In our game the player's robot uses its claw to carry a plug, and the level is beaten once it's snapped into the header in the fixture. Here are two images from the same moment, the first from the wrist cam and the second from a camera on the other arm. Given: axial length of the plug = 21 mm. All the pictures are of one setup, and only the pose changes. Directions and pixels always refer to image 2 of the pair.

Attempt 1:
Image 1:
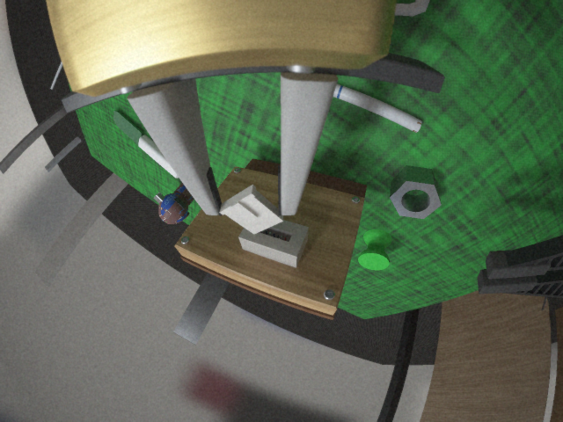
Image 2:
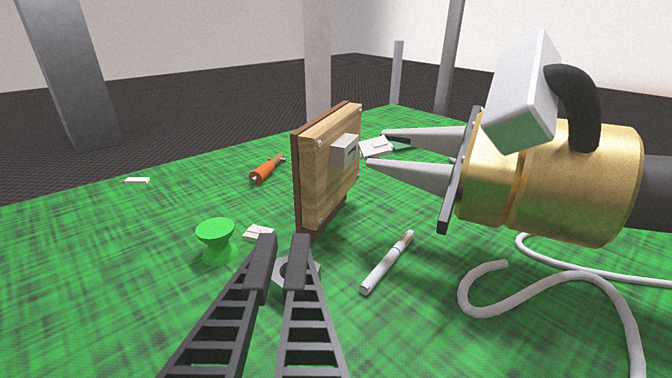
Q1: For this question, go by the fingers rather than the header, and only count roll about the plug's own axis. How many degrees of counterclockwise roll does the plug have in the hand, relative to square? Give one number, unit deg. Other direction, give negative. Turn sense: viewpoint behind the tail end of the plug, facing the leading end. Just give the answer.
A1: 0
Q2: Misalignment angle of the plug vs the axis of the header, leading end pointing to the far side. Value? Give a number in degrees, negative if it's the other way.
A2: -26
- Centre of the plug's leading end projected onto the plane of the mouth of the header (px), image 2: [352, 149]

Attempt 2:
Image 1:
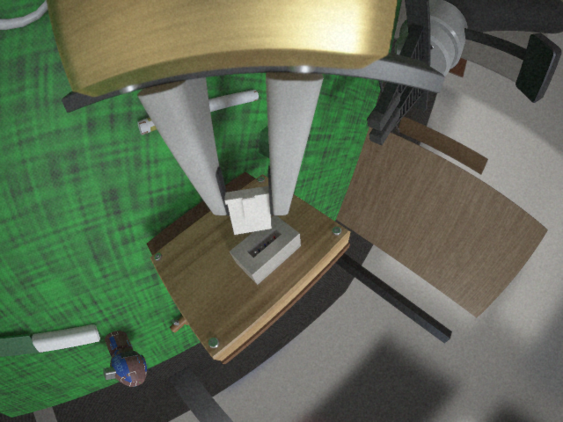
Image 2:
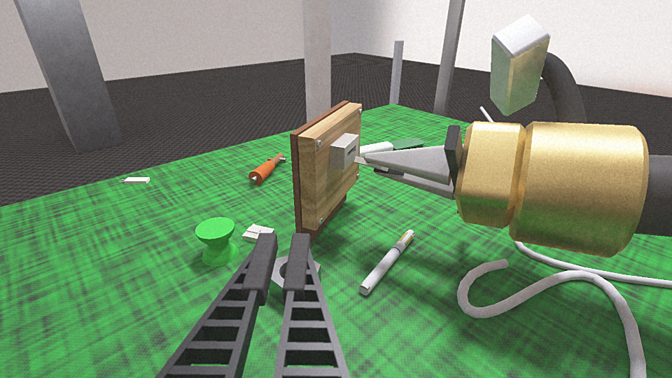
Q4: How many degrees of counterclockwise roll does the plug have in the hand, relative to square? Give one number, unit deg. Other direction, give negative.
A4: +13
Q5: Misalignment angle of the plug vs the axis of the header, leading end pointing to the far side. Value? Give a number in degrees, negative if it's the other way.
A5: +8
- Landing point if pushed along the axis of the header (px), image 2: [351, 159]

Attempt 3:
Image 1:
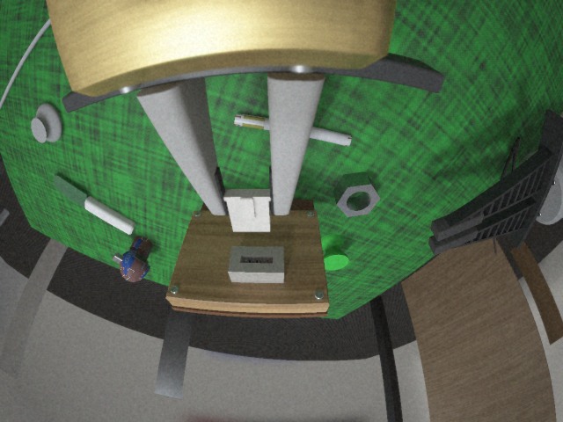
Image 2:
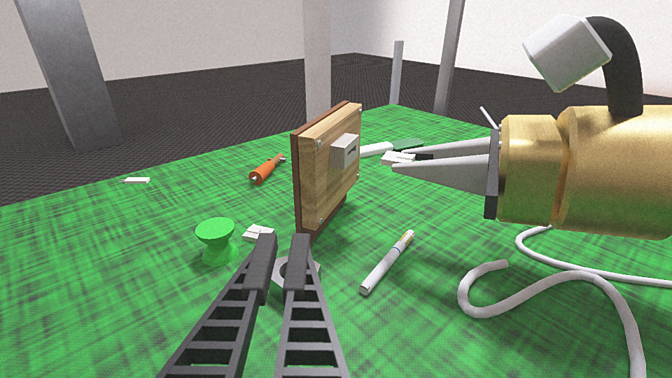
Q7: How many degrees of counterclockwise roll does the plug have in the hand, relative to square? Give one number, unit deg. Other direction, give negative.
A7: 0
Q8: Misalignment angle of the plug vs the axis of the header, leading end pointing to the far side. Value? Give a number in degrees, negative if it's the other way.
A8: 0
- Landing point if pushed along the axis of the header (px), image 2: [351, 151]

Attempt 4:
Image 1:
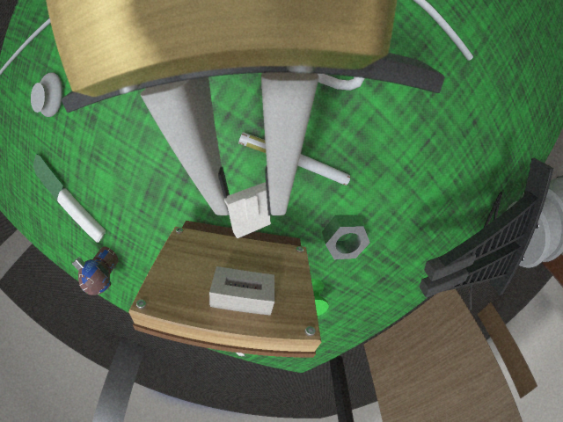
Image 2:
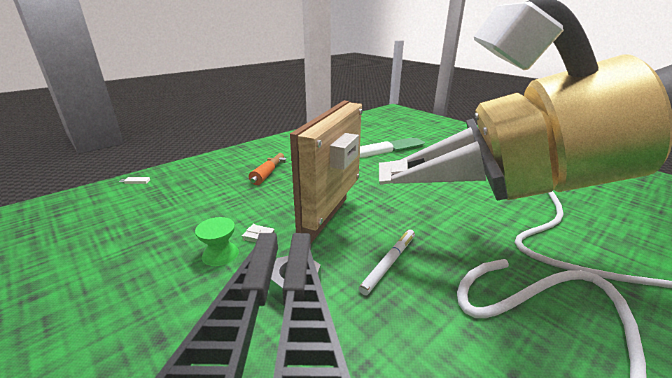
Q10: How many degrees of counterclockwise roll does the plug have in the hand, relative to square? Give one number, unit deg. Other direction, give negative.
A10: +31
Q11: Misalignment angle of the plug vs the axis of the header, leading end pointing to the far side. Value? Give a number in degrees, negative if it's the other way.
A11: -4
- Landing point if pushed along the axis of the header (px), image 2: [351, 168]

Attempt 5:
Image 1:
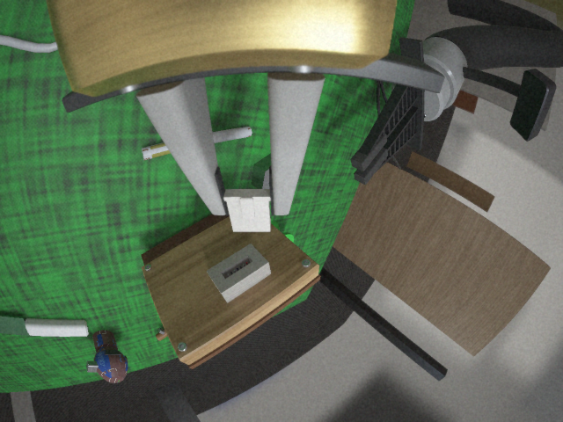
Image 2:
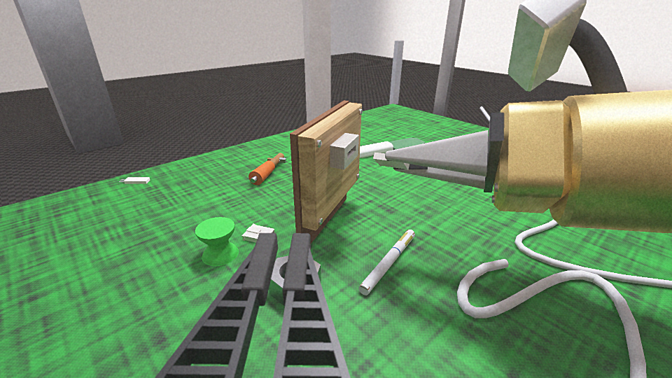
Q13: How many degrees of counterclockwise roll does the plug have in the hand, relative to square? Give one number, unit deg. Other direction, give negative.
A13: 0
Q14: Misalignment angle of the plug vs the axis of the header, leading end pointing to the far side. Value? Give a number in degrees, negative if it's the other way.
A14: +4
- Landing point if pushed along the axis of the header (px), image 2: [345, 153]

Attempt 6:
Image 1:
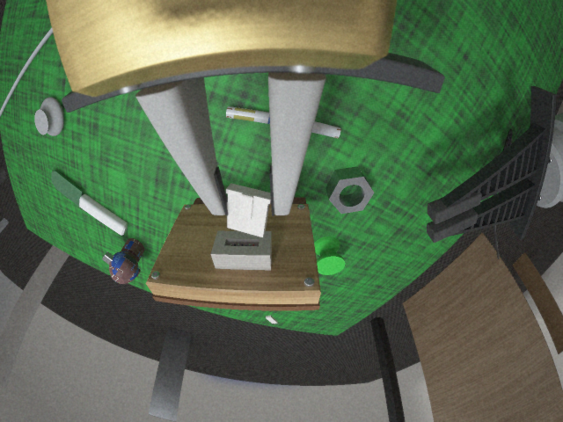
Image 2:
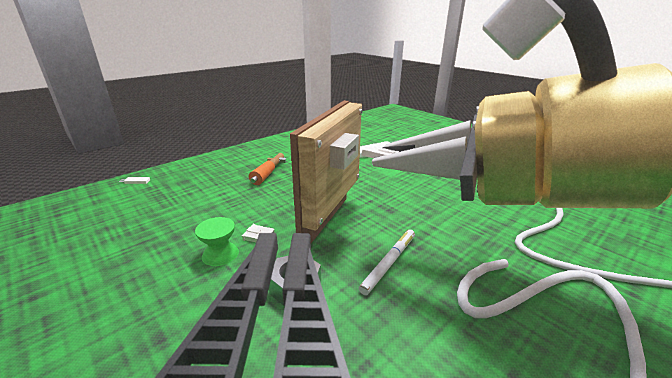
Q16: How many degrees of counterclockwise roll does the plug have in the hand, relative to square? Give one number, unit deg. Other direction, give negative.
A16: -12
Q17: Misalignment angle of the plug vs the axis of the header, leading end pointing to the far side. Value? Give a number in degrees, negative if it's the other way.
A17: +8
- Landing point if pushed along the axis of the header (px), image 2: [350, 147]
